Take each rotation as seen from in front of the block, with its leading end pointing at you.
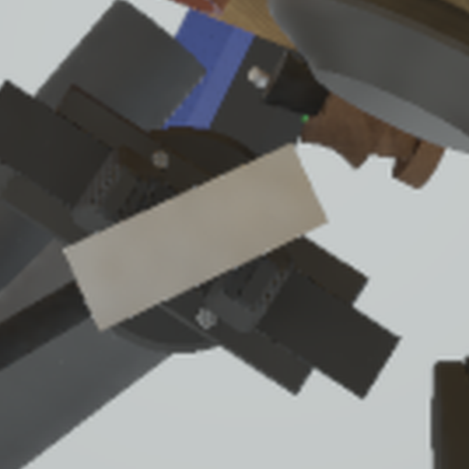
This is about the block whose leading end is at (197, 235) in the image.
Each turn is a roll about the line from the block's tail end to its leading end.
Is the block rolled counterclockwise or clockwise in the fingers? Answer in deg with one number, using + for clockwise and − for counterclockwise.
32

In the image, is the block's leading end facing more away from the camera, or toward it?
toward
